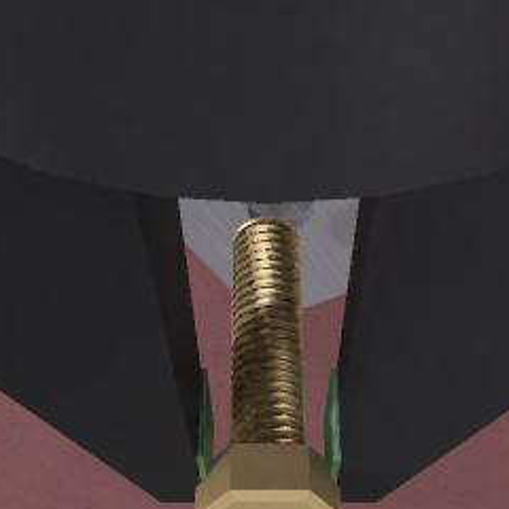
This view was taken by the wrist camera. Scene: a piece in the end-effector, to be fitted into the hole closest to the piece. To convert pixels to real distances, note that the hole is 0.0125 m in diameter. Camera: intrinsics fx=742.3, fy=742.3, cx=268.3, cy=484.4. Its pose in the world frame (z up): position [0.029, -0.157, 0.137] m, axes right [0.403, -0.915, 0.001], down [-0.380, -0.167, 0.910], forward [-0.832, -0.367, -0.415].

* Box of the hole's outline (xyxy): [246, 181, 314, 232]
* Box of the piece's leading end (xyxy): [234, 214, 299, 261]
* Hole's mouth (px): (280, 207)
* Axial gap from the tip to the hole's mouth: 9 mm
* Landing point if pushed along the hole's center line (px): (266, 198)
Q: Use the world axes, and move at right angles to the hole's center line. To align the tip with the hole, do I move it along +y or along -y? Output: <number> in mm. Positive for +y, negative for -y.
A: -3
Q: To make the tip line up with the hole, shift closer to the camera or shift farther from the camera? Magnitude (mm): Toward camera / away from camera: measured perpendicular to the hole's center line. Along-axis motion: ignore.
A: Farther, 2 mm
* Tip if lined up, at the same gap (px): (281, 247)
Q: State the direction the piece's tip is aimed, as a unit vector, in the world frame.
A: [0.01, 0.01, -1.00]
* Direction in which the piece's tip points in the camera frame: [-0.01, -0.91, 0.40]
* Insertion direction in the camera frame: [0.00, -0.91, 0.41]
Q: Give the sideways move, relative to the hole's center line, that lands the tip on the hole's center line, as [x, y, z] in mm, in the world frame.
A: [-1.0, -3.3, 0.0]
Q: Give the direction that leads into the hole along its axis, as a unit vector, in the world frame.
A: [0.00, 0.00, -1.00]
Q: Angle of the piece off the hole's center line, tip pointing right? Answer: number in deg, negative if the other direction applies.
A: 0
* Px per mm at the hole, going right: 5.5
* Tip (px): (266, 238)
